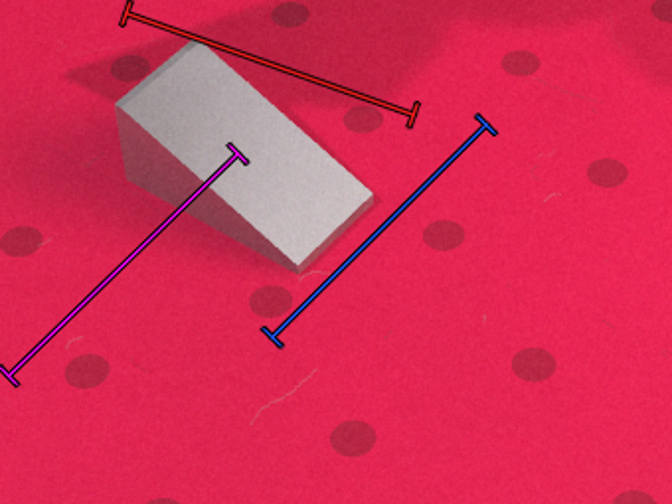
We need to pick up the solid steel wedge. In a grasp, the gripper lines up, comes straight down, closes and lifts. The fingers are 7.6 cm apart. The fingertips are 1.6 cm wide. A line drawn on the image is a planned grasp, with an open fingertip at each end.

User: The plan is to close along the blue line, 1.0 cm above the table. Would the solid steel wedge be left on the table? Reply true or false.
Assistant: true
